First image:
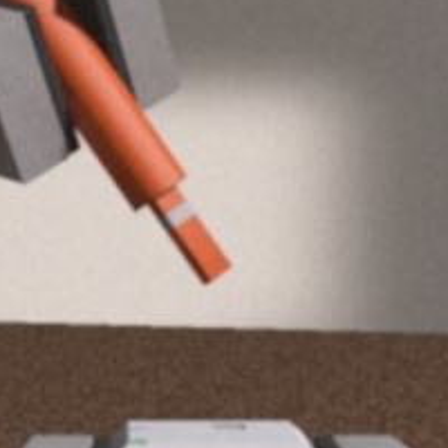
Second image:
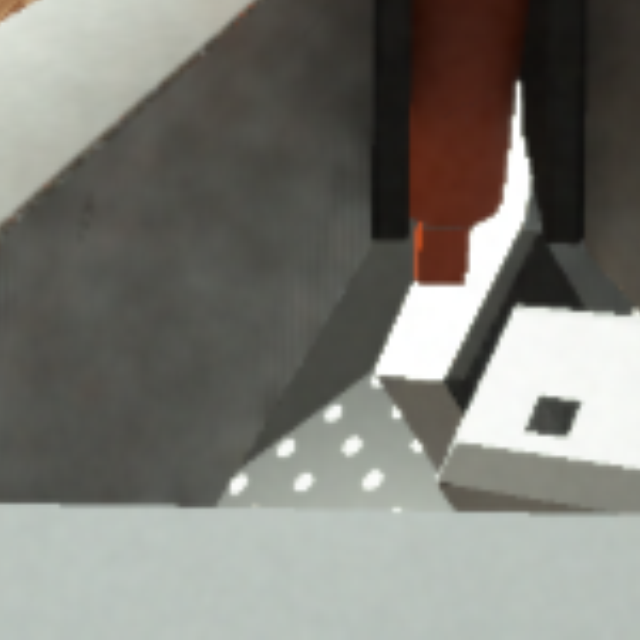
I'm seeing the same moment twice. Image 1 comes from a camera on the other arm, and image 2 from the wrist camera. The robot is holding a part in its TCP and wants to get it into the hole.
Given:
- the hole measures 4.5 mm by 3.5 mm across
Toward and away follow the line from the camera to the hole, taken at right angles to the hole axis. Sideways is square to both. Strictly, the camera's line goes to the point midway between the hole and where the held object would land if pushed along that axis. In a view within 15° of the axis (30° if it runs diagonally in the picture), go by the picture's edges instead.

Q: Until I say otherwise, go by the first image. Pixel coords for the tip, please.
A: (218, 276)

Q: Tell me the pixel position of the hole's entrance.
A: (228, 426)

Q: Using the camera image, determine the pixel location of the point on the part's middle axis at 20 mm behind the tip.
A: (135, 157)

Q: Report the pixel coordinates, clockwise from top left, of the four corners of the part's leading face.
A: (203, 286), (223, 271), (233, 266), (212, 281)

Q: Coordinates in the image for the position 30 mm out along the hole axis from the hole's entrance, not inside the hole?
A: (227, 203)

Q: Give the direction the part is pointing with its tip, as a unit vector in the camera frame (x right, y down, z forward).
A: [0.57, 0.82, -0.07]

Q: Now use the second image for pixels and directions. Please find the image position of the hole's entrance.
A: (553, 416)

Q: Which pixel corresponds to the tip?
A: (440, 268)

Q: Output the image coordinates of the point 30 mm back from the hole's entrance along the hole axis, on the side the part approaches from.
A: (380, 157)

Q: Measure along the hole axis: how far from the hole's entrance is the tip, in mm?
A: 20 mm

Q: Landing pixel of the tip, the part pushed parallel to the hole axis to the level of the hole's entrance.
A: (555, 439)

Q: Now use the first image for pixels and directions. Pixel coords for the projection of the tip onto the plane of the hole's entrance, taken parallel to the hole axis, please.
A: (218, 423)

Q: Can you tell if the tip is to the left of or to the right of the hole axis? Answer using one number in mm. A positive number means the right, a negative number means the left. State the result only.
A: -1

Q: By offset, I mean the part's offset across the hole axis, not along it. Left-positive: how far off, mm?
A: 1 mm

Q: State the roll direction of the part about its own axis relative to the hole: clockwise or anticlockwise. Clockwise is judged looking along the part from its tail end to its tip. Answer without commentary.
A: anticlockwise

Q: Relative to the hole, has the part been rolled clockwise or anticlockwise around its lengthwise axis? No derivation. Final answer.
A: anticlockwise

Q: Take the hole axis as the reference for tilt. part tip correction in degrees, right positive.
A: -35

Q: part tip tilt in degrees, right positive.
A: 35

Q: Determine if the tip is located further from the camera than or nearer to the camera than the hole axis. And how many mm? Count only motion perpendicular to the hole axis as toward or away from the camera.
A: 2 mm further

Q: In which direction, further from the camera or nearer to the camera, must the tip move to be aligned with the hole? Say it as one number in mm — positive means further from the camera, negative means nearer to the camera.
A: -2

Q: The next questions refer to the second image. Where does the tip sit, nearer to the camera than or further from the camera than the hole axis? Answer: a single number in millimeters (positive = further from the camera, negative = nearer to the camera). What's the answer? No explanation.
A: -2

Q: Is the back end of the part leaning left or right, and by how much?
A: Right, 18°

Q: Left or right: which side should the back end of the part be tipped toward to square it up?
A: Left
